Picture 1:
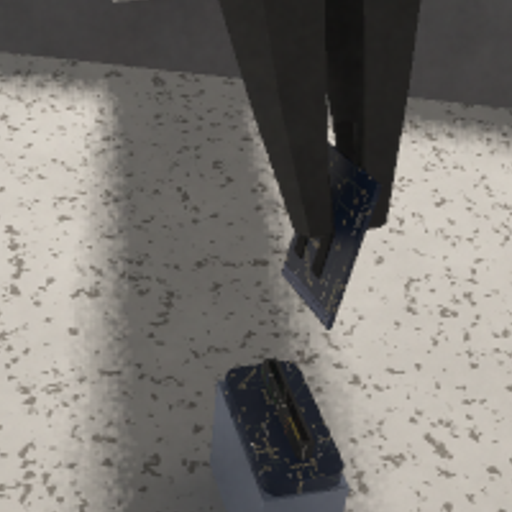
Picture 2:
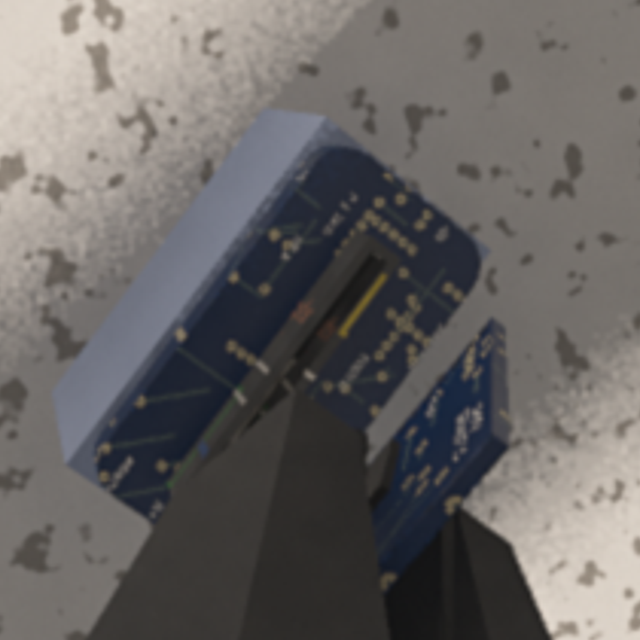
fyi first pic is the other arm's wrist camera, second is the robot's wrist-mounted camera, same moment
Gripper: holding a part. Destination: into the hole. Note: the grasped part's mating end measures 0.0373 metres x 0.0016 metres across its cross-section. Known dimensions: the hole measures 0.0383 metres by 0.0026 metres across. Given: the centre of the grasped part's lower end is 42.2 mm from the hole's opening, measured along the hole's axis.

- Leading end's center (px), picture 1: [304, 300]
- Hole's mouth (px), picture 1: [287, 399]
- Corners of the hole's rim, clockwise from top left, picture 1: [267, 361], [274, 360], [310, 440], [302, 442]
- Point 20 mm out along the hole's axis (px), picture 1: [295, 355]
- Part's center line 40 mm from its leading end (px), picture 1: [347, 170]
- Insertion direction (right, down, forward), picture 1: [-0.05, 0.66, 0.75]
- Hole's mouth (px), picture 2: [287, 379]
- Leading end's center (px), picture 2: [375, 468]
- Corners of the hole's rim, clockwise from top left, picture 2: [372, 250], [388, 262], [203, 508], [187, 496]
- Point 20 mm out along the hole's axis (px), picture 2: [323, 416]
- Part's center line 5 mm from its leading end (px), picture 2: [370, 483]
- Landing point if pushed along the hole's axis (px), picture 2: [288, 379]
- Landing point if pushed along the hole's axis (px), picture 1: [287, 399]
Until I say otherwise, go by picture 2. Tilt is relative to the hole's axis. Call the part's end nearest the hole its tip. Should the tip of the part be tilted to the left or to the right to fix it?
The tip should be tilted to the left.
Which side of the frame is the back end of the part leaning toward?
Left
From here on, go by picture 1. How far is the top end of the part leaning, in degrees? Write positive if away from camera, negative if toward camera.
+18°
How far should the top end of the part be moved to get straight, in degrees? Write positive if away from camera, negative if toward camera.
-18°
